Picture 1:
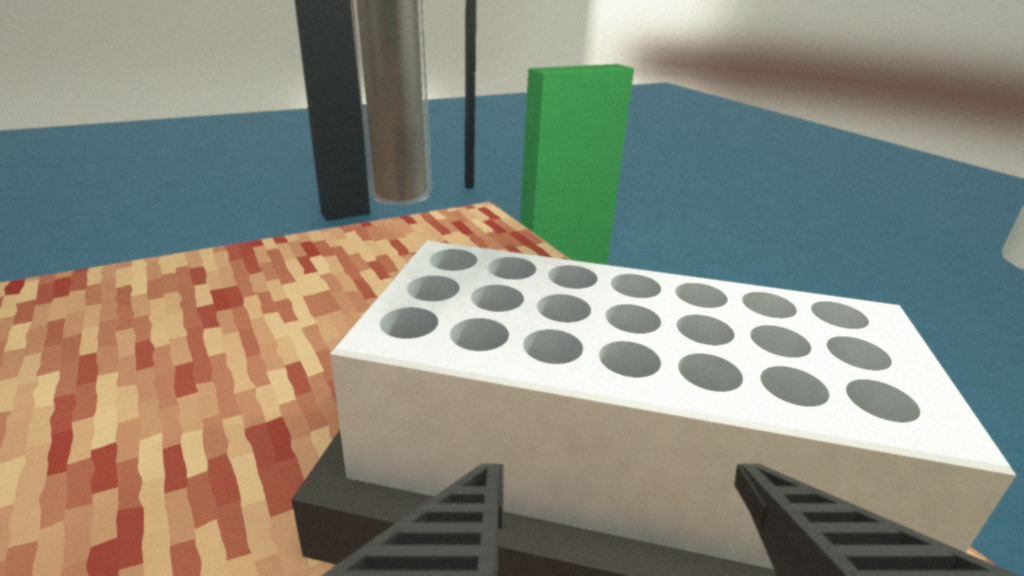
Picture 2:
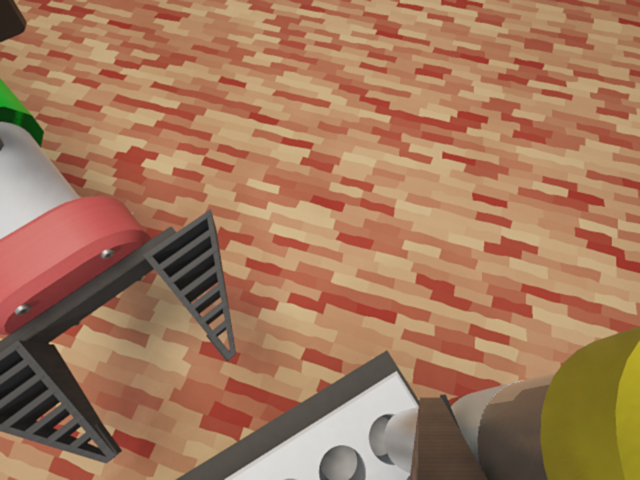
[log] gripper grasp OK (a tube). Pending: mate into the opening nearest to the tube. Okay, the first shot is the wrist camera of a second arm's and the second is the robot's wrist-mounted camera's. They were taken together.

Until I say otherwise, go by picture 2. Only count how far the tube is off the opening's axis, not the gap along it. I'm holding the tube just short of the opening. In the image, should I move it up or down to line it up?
down
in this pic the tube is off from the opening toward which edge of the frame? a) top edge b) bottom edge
a
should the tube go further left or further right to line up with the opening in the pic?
further right
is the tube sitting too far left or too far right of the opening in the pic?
too far left
